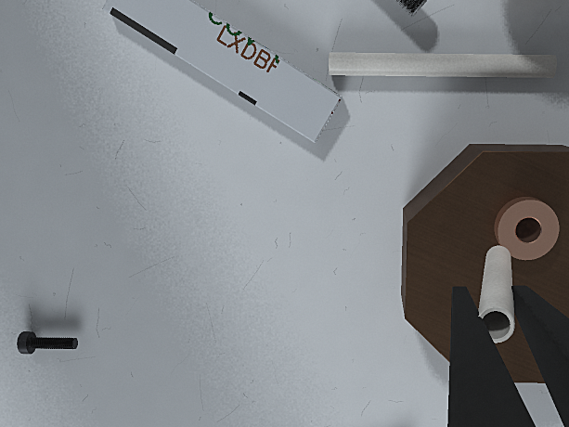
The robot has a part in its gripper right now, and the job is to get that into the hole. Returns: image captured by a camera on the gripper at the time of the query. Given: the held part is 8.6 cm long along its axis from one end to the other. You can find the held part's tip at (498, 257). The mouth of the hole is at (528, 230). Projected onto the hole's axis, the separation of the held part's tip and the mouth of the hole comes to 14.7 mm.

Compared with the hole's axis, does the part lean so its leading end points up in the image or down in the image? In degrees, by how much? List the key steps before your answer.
Leading end at (498, 257)
50 mm back along its center line: (497, 289)
If it were straight, that would be at (531, 301)
The difference has a component of 11.3 px up in the image
At about 3.56 px/mm, that's 11.3 / 3.56 = 3.2 mm
Its tail end leans asin(3.2 / 50) = 4° that way, so its leading end points down in the image
So: 4° down
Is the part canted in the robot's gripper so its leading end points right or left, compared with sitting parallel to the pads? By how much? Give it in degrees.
11° right
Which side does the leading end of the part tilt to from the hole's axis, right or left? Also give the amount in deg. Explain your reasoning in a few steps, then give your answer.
Leading end at (498, 257)
50 mm back along its center line: (497, 289)
If it were straight, that would be at (531, 301)
The difference has a component of 34.5 px left
At about 3.71 px/mm, that's 34.5 / 3.71 = 9.3 mm
Its tail end leans asin(9.3 / 50) = 11° that way, so its leading end points right
So: 11° right
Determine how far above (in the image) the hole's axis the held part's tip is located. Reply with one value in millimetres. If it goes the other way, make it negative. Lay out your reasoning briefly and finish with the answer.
Leading end at (498, 257), hole at (528, 230)
Gap along the axis ≈ 14.7 mm
Pushed straight in, it lands at (491, 248)
Its miss has a component of 17.6 px down in the image
Scale that way ≈ 2.74 px/mm
Offset = 17.6 / 2.74 = 6.4 mm
So: -6.4
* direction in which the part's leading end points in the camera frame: [0.18, -0.22, 0.96]
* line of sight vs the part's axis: 10°
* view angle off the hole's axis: 17°
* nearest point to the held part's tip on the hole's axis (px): (538, 239)
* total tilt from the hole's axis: 11°
